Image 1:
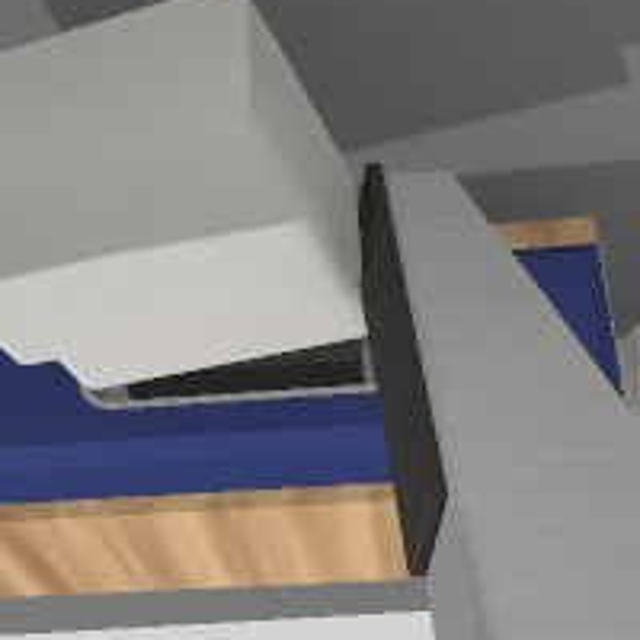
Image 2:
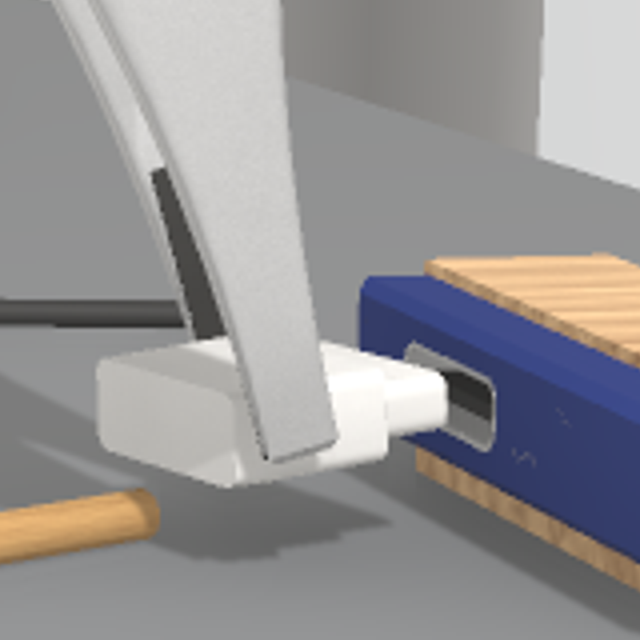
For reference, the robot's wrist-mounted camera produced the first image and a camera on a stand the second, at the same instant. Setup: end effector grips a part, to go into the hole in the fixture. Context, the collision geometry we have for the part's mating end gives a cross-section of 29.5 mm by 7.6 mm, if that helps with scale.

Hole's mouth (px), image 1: (238, 353)
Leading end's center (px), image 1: (225, 327)
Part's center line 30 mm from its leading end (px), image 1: (72, 141)
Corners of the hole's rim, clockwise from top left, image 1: (87, 326), (392, 302), (400, 382), (85, 403)
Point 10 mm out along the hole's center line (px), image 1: (225, 307)
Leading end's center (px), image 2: (380, 383)
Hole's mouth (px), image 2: (448, 396)
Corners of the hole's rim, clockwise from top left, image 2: (407, 344), (494, 386), (491, 449), (404, 405)
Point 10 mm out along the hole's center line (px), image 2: (379, 398)
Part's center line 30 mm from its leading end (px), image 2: (194, 417)
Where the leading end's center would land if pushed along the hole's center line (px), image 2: (449, 381)
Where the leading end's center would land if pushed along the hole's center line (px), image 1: (238, 372)
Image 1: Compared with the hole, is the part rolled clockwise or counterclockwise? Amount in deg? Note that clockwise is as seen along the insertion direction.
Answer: 0 degrees
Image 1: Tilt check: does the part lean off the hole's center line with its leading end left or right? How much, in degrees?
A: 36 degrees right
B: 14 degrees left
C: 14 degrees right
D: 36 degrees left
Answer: C
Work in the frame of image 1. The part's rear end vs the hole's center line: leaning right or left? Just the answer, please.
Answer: Left
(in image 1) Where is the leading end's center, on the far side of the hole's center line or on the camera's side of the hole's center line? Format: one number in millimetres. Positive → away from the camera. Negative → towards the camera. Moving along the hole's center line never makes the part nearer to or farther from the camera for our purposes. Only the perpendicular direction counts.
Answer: -2
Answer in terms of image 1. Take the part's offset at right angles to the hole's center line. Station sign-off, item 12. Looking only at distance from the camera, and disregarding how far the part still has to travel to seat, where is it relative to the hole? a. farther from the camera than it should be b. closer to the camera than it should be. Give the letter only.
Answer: b
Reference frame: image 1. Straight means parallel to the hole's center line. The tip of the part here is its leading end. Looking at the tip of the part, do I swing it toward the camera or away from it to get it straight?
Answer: Away
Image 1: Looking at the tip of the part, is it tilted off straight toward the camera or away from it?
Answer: Toward
